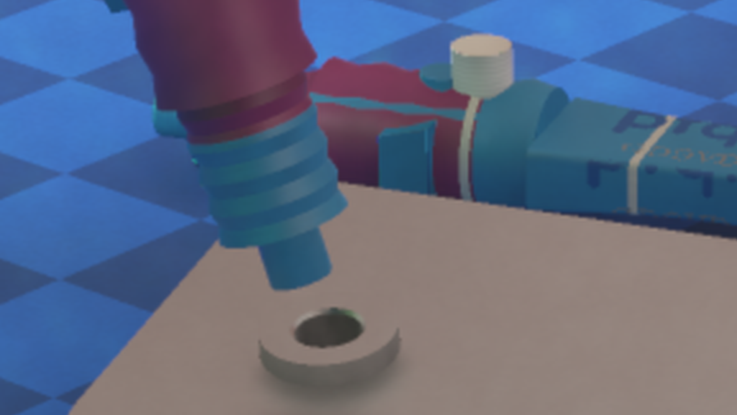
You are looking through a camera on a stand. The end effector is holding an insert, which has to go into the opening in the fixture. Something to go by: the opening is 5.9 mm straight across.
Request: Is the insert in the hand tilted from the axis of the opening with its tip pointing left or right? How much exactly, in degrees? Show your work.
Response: Tip at [302, 279]
20 mm back along its center line: [229, 59]
If it were straight, that would be at [279, 71]
The difference has a component of 48.7 px left
At about 12.01 px/mm, that's 48.7 / 12.01 = 4.1 mm
Its rear end leans asin(4.1 / 20) = 12° that way, so its tip points right
Final answer: Right, 12°
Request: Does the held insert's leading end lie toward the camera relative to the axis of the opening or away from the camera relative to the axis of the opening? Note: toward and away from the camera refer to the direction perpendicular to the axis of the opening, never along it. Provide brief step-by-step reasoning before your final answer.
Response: Tip at [302, 279], opening at [328, 327]
Gap along the axis ≈ 6.6 mm
Pushed straight in, it lands at [309, 345]
Its miss has a component of 15.6 px toward the camera
Scale that way ≈ 5.98 px/mm
Offset = 15.6 / 5.98 = 2.6 mm
Final answer: Toward
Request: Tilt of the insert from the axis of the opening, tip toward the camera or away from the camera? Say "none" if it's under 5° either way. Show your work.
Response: If it were straight, the insert would be seen about 60° from end-on
It's seen about 76° from end-on
Its rear end leans 76 - 60 = 16° away from the camera, so its tip points toward the camera
Final answer: Toward
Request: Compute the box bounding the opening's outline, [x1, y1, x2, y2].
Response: [294, 310, 362, 345]
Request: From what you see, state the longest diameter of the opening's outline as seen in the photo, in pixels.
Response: 68 px
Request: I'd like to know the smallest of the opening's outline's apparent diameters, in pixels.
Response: 35 px
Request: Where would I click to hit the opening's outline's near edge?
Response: [330, 345]
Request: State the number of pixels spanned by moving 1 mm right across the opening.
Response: 11.5
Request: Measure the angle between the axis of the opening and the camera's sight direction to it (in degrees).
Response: 59°
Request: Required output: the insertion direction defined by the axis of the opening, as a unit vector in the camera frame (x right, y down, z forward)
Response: [0.06, 0.82, 0.56]
